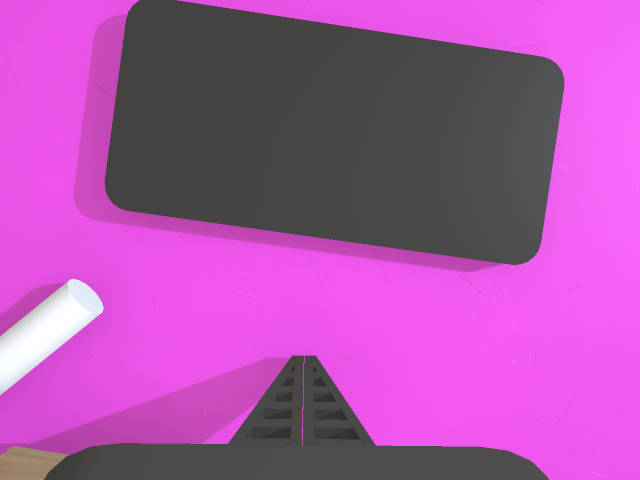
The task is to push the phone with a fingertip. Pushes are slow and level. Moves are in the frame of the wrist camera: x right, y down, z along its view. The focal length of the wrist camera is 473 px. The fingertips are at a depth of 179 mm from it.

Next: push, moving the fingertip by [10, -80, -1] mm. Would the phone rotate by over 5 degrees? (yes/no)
no
